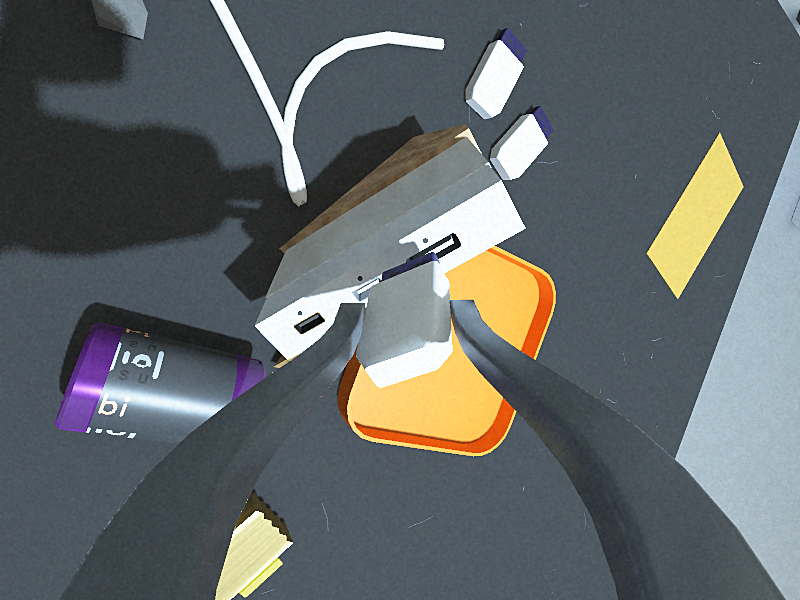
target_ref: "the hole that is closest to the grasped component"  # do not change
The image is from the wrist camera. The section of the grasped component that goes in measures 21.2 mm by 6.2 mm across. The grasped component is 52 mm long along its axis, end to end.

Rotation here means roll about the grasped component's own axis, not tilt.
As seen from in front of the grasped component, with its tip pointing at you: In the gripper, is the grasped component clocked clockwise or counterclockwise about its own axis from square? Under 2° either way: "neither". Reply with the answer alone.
Clockwise
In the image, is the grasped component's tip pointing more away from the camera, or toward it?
Away
